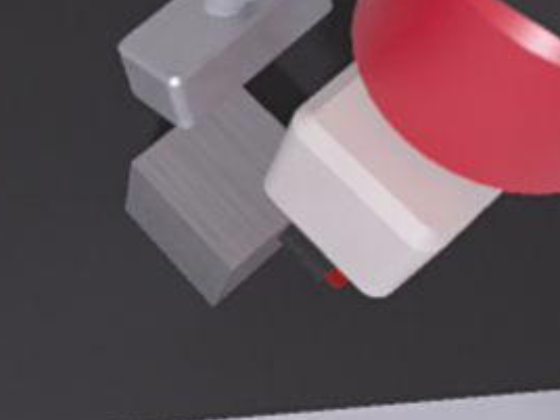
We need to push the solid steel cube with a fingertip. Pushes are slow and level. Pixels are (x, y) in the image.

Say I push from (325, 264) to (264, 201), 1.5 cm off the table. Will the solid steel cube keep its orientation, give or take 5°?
No
